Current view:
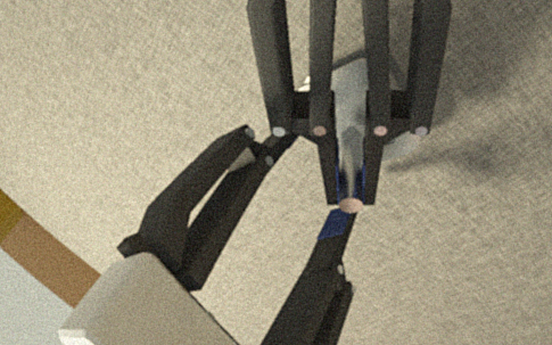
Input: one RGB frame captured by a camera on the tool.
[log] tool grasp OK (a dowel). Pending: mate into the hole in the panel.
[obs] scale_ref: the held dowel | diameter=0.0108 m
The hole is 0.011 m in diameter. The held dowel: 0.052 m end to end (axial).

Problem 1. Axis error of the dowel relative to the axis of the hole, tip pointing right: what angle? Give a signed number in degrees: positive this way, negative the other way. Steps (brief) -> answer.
Tip at [351, 127]
50 mm back along its center line: [350, 203]
If it were straight, that would be at [322, 187]
The difference has a component of 32.5 px right
At about 2.25 px/mm, that's 32.5 / 2.25 = 14.4 mm
Its rear end leans asin(14.4 / 50) = 17° that way, so its tip points left
=> -17
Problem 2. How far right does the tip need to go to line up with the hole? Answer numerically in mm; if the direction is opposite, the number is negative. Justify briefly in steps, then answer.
Tip at [351, 127], hole at [386, 136]
Gap along the axis ≈ 4.4 mm
Pushed straight in, it lands at [353, 123]
Its miss has a component of 35.8 px left
Scale that way ≈ 1.85 px/mm
Offset = 35.8 / 1.85 = 19.4 mm
=> +19.4
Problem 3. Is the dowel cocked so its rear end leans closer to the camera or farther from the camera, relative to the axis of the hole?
farther
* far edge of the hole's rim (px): [383, 143]
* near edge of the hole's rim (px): [390, 128]
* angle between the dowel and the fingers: 90°
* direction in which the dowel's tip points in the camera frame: [0.00, -0.83, 0.56]
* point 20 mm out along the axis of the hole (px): [379, 157]
